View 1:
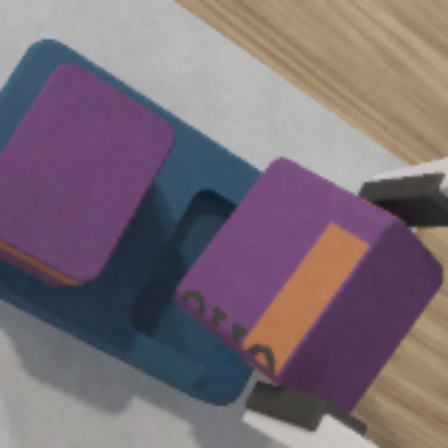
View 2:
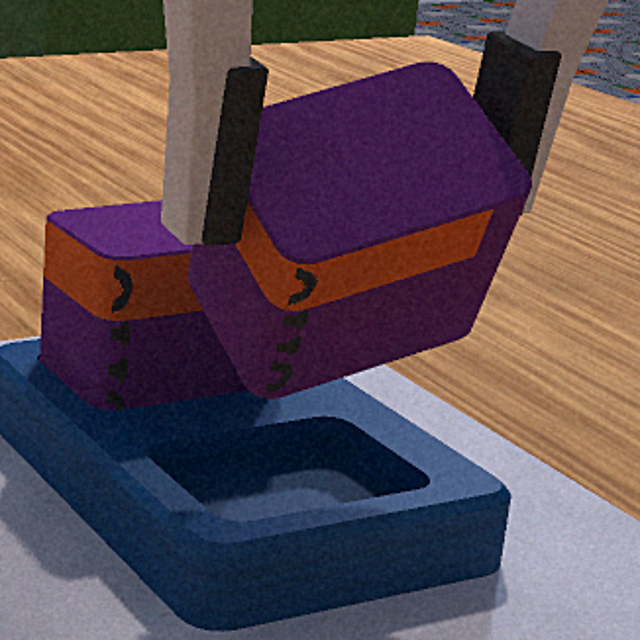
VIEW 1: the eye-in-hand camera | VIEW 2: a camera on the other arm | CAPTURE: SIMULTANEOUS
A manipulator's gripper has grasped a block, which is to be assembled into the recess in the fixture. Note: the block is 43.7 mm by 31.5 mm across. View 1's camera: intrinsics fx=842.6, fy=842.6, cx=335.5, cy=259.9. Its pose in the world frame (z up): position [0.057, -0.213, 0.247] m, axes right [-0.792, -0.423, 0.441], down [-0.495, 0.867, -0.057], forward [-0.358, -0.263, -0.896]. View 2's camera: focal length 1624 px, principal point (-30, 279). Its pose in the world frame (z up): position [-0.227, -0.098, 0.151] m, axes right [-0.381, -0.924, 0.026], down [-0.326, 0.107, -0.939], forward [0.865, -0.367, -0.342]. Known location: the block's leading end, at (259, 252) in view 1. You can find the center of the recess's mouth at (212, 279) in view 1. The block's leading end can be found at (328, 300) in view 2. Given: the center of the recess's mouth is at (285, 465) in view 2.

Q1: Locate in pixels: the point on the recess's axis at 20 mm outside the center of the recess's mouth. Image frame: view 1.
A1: (236, 276)
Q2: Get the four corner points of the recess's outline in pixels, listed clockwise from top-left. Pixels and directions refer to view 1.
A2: (200, 182), (293, 240), (224, 377), (123, 323)
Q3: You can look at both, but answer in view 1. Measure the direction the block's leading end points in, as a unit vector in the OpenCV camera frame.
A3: [-0.66, -0.41, 0.62]
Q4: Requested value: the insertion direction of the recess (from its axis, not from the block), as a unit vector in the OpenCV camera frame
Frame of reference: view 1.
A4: [-0.44, 0.06, 0.90]
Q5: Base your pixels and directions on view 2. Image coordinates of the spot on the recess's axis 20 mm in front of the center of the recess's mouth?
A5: (296, 364)
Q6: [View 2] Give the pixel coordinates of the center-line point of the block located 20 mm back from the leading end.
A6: (348, 231)
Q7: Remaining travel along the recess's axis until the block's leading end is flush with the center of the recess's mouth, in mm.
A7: 31 mm
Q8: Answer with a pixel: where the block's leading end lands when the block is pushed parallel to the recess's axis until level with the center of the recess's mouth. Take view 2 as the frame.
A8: (311, 457)
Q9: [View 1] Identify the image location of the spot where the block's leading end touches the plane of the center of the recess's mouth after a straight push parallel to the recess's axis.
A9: (219, 259)
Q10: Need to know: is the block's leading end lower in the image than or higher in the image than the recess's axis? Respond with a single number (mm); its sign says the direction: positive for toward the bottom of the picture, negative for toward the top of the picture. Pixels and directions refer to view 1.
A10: -5
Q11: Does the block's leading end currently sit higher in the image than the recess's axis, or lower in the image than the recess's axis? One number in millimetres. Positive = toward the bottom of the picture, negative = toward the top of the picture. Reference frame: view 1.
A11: -5
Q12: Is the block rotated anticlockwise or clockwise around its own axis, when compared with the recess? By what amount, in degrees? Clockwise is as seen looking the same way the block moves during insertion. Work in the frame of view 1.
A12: clockwise, 2°
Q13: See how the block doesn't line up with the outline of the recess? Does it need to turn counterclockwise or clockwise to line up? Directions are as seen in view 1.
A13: counterclockwise
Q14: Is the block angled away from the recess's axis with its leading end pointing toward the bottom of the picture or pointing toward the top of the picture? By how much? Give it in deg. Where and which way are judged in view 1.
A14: up, 30°
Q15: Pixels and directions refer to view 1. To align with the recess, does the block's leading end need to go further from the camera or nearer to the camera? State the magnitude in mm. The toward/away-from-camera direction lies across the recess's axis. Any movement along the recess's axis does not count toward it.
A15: nearer, 3 mm
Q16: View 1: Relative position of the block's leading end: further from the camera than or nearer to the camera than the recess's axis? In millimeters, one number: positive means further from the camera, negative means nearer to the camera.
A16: +3
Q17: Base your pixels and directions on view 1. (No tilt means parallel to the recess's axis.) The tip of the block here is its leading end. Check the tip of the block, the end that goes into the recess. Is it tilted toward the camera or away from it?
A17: Toward the camera
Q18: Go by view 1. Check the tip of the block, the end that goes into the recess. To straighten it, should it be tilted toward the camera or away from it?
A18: Away from it
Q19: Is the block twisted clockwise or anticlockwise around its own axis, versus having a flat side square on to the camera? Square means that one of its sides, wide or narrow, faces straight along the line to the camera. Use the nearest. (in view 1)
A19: clockwise
